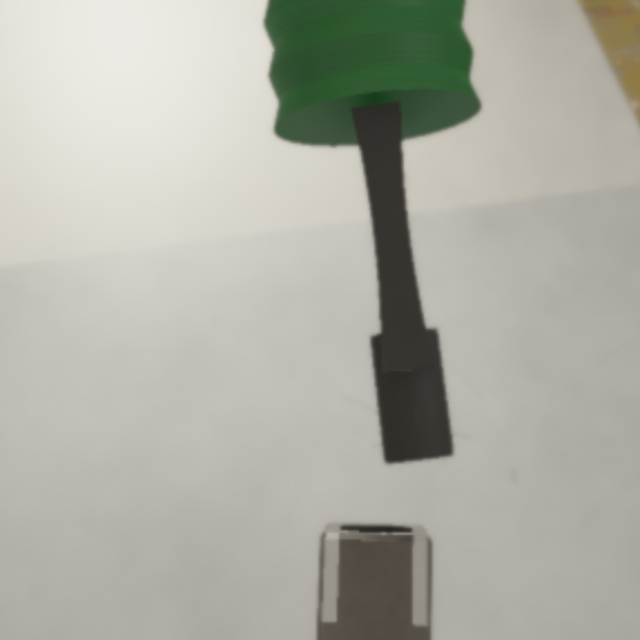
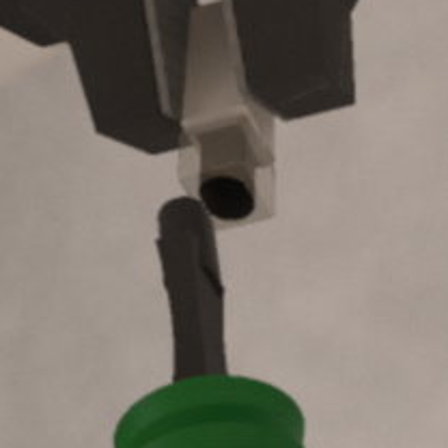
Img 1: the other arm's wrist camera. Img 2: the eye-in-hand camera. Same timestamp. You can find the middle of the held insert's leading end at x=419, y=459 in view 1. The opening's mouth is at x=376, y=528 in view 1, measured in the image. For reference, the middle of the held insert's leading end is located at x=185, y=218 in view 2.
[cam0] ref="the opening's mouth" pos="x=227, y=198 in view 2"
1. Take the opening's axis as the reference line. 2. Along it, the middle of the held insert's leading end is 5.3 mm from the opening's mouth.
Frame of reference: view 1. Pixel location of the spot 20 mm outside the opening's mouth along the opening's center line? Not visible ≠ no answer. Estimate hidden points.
x=381, y=270
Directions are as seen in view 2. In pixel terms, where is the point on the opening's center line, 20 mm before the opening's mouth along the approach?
x=222, y=348
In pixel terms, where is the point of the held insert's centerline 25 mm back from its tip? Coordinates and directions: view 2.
x=207, y=417
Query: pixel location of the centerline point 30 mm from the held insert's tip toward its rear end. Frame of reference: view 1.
x=373, y=86
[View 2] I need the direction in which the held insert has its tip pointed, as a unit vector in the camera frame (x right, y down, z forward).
[-0.12, -0.58, 0.81]
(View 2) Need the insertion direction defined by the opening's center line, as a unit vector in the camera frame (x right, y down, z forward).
[0.02, -0.61, 0.79]
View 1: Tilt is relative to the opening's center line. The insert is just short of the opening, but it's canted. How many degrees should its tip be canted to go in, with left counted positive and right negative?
+8°
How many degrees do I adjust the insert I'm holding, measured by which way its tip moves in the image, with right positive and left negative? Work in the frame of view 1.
-8°
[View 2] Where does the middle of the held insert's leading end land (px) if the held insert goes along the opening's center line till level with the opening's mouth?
x=187, y=182
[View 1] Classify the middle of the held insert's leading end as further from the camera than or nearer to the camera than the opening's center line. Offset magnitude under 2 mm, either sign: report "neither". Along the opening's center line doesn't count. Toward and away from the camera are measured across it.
nearer
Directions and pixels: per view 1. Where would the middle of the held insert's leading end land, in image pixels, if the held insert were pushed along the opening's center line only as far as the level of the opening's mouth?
x=418, y=534
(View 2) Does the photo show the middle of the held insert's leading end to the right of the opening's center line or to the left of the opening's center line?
left
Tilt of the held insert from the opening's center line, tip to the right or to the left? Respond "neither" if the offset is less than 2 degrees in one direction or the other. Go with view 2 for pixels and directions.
left
